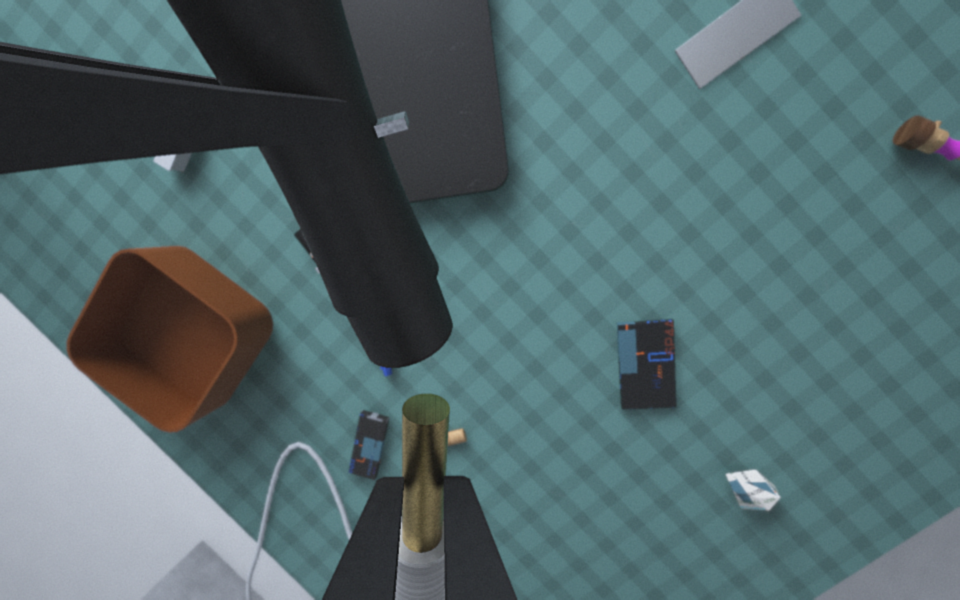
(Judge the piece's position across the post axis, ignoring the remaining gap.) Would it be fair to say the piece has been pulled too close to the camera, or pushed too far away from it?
pushed
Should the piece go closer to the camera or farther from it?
Closer
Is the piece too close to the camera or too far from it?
Too far
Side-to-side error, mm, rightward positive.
-4 mm
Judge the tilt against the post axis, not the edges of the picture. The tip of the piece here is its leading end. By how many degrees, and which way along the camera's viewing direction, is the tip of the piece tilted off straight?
8° away from the camera
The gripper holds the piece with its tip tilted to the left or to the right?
The tip is tilted to the right.
